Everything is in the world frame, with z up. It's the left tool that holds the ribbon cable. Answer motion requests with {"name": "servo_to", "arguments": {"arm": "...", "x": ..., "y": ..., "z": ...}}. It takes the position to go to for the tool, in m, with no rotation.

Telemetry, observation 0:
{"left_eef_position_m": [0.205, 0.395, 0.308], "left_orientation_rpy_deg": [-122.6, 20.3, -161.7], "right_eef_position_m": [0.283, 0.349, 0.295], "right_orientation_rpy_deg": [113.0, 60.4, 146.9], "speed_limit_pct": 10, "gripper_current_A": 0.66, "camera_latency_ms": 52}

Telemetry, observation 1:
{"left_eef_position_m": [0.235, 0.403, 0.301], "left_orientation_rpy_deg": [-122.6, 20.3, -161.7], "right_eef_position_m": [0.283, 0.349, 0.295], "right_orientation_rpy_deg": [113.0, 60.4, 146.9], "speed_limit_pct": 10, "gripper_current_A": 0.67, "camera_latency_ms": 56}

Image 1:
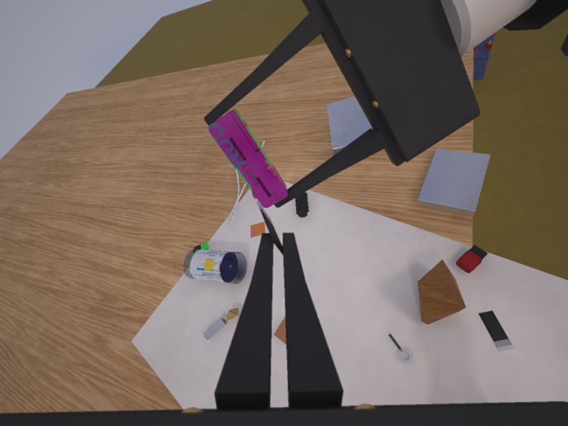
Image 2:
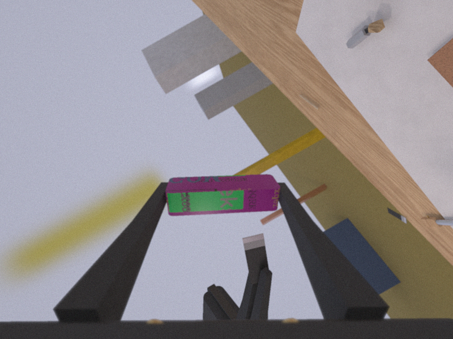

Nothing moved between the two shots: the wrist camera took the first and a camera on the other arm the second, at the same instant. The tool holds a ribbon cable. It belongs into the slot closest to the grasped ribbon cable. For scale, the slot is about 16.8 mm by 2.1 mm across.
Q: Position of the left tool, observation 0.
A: [0.205, 0.395, 0.308]
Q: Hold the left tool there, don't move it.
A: {"name": "servo_to", "arguments": {"arm": "left", "x": 0.235, "y": 0.403, "z": 0.301}}
